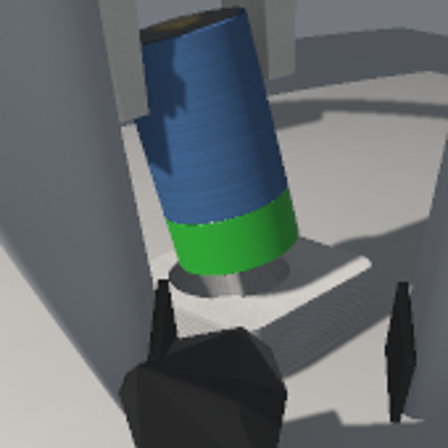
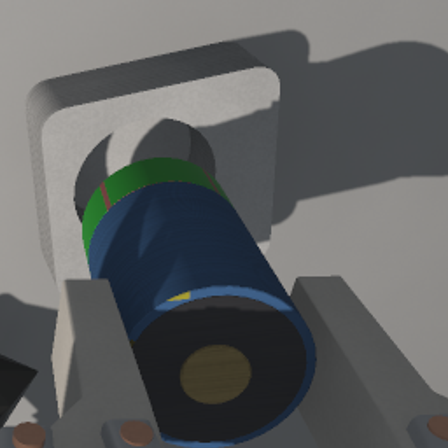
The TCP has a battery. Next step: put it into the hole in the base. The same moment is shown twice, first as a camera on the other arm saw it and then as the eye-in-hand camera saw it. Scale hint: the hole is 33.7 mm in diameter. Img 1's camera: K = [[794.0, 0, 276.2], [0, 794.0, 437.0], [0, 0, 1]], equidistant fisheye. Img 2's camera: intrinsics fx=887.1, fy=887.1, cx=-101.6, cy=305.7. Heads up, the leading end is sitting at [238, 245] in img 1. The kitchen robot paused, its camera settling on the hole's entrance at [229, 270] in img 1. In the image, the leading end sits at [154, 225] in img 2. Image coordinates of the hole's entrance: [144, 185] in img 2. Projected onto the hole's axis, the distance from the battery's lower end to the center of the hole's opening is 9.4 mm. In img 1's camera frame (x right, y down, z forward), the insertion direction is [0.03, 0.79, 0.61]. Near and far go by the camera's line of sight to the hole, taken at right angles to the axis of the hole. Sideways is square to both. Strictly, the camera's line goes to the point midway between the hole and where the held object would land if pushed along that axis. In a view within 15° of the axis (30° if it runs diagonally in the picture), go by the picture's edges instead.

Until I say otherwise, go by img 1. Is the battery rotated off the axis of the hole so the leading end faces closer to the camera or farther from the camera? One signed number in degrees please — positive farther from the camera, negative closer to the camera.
1

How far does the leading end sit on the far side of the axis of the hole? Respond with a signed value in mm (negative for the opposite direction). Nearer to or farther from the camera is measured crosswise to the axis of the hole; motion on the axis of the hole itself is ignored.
-4

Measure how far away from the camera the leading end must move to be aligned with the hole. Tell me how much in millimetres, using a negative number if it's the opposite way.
4

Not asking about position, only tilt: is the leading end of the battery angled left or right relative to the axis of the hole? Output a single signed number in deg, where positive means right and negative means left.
11

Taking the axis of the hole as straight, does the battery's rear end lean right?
No
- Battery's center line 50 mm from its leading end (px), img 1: [189, 67]
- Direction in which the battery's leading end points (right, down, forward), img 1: [0.22, 0.75, 0.62]
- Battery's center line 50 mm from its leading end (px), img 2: [200, 338]
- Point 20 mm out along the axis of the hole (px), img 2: [174, 227]
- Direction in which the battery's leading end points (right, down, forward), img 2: [0.08, -0.49, 0.87]
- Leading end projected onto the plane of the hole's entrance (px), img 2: [141, 206]
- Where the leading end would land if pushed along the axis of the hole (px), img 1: [240, 277]

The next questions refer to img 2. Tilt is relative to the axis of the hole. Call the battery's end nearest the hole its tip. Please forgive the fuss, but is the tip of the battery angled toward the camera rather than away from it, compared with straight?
No

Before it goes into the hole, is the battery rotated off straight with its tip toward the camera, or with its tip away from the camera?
It's rotated with its tip away from the camera.

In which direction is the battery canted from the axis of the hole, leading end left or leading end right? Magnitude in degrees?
Right, 5°
